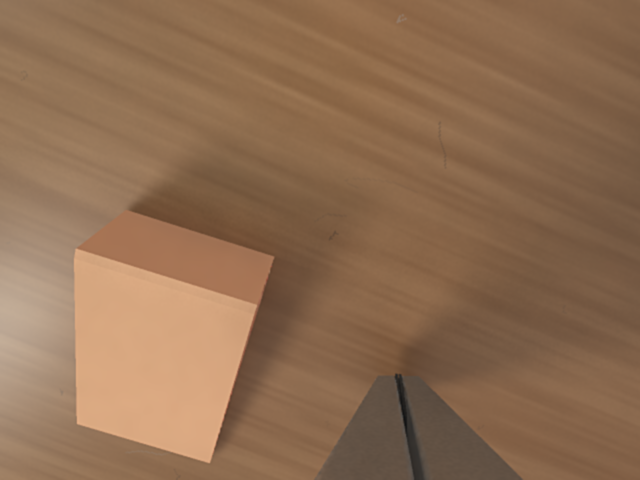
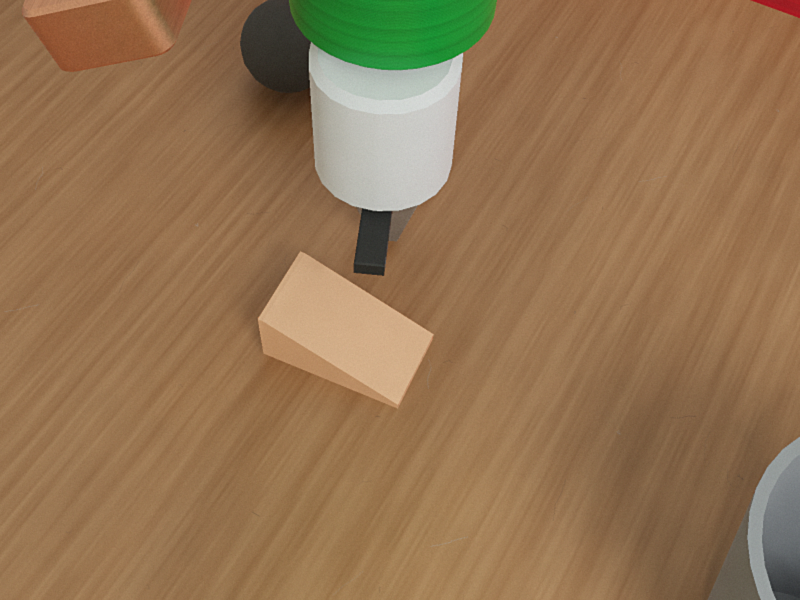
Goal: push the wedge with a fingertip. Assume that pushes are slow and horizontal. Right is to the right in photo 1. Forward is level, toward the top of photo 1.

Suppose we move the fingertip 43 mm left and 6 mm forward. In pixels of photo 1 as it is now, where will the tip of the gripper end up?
(208, 364)

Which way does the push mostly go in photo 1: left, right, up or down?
left

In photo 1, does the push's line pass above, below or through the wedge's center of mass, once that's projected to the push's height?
Below it

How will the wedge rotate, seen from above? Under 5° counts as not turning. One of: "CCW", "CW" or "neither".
CW
